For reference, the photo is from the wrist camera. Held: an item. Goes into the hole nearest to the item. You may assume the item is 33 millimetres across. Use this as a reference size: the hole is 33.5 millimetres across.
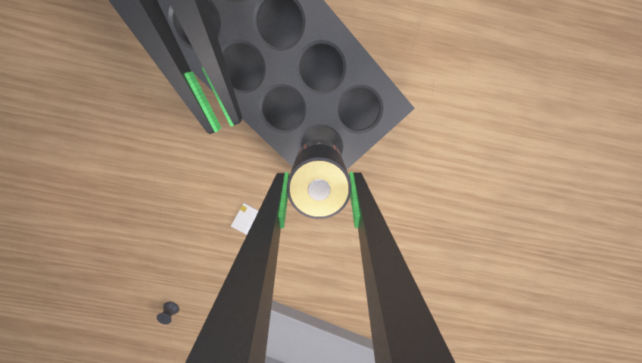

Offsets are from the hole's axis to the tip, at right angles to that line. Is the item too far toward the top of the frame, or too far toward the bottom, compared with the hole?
Too far toward the bottom
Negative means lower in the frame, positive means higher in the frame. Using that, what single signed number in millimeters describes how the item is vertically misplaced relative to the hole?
-3 mm
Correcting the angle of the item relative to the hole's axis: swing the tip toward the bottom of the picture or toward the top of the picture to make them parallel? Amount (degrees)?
3 deg up
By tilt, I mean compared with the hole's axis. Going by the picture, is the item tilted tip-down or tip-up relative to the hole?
tip-down
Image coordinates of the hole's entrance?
(320, 147)
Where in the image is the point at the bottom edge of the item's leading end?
(319, 184)
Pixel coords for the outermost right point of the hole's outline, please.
(340, 147)
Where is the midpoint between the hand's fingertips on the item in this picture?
(319, 177)
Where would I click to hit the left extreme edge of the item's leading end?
(295, 162)
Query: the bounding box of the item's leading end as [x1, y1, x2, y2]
[296, 139, 342, 184]
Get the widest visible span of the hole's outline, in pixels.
40
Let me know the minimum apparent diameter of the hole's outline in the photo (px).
39
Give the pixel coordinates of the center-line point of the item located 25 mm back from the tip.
(319, 171)
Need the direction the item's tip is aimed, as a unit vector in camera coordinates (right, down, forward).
[0.00, -0.31, 0.95]
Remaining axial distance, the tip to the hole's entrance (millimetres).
Can't tell exactly when looking along the axis: roughly 33 to 58 mm. A side view would help.
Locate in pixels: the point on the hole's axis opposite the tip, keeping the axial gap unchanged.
(319, 159)
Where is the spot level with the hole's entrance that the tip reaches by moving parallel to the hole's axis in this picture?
(320, 150)
